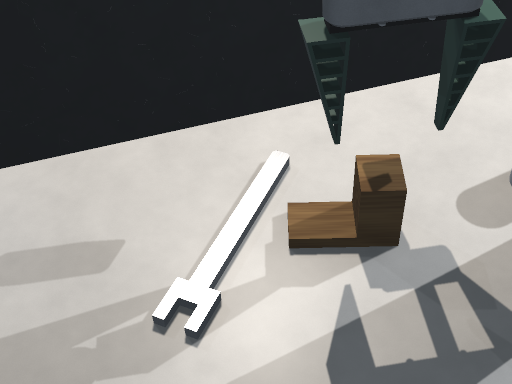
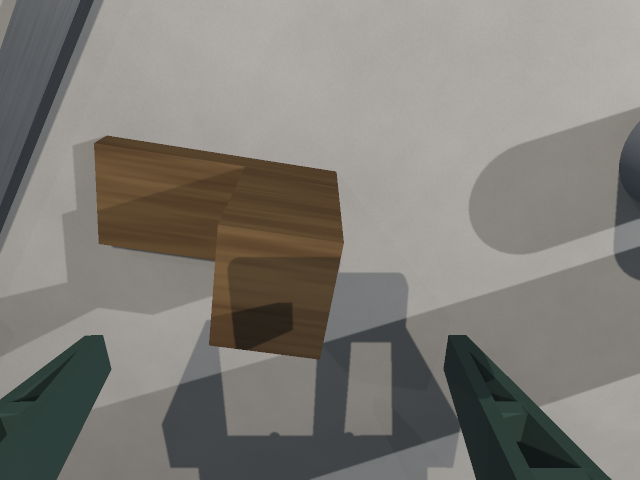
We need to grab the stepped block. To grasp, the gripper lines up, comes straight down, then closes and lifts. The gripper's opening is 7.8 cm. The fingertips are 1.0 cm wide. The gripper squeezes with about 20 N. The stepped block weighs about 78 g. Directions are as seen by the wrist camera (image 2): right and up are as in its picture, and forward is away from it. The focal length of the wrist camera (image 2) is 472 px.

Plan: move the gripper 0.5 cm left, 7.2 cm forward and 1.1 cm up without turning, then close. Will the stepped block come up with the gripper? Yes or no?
Yes

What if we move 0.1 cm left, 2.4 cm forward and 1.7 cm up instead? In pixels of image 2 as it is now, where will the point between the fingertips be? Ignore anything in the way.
(281, 270)

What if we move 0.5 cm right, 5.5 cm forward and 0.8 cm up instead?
(306, 292)

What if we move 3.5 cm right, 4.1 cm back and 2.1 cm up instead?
(492, 272)

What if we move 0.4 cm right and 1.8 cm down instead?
(293, 428)
